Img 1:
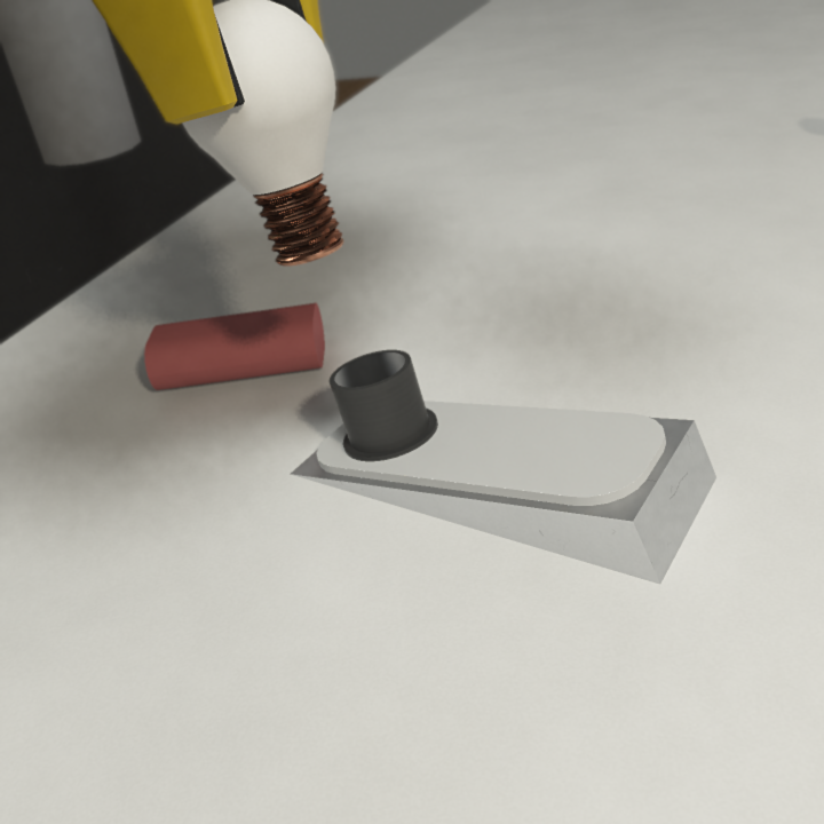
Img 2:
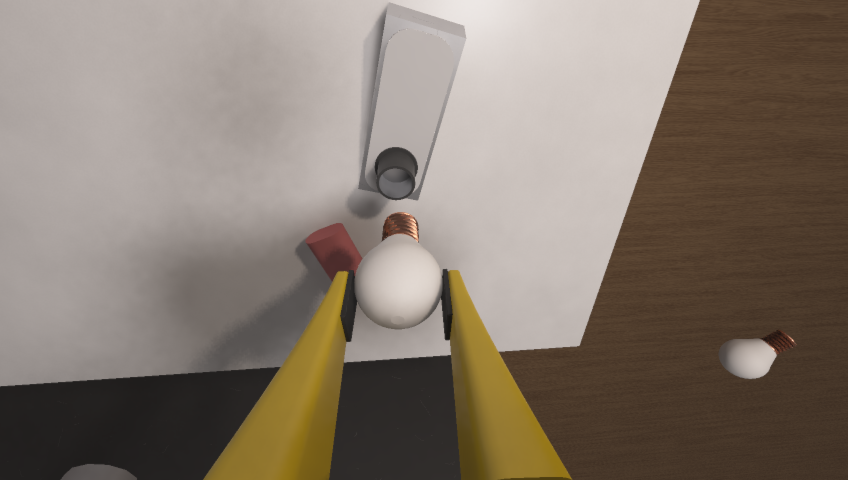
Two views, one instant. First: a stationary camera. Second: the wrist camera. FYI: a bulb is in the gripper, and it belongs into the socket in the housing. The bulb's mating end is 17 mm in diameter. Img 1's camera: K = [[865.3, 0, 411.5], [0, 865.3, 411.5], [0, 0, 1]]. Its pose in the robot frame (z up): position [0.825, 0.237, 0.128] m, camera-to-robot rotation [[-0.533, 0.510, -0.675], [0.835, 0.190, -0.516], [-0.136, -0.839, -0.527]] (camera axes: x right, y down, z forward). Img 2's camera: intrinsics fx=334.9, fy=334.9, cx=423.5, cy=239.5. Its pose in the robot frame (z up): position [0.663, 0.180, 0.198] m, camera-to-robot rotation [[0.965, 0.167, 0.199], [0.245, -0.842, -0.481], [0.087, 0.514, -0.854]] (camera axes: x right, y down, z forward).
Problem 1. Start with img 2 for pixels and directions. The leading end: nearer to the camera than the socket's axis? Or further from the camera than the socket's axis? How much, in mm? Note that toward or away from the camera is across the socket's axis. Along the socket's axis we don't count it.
4 mm further
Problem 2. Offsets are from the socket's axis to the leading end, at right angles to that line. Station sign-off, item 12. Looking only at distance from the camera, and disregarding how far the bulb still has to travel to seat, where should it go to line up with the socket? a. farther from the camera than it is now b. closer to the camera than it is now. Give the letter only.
b
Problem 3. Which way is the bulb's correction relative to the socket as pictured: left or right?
Left
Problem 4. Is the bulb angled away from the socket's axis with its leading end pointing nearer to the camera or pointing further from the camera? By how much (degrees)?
1 degree nearer
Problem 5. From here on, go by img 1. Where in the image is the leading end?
(311, 253)
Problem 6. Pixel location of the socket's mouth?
(369, 369)
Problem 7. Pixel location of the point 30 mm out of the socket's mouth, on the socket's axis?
(333, 256)
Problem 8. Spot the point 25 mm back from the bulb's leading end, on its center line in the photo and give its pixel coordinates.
(274, 146)
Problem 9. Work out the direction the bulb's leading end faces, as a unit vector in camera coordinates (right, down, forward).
[0.27, 0.87, 0.42]
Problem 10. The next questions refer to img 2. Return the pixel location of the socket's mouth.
(395, 183)
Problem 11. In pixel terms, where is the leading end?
(400, 225)
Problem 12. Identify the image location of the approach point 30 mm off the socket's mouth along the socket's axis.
(394, 215)
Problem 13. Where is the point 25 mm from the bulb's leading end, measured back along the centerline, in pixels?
(399, 261)
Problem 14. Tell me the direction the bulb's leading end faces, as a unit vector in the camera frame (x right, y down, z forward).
[-0.03, -0.65, 0.76]
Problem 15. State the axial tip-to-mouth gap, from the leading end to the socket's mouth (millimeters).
32
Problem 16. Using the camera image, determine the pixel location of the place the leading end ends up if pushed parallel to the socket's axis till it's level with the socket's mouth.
(401, 189)
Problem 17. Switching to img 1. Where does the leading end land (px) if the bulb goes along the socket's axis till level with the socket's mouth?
(352, 376)
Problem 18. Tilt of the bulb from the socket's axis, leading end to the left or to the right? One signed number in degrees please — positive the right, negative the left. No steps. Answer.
0
